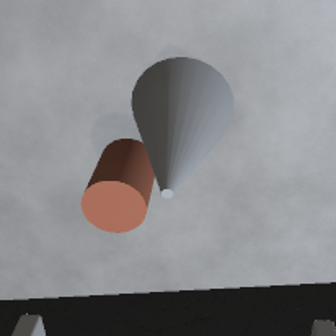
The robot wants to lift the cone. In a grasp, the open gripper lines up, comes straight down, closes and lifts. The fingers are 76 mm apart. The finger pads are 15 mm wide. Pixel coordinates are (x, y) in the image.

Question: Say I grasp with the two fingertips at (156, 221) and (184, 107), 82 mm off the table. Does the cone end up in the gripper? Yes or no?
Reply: Yes
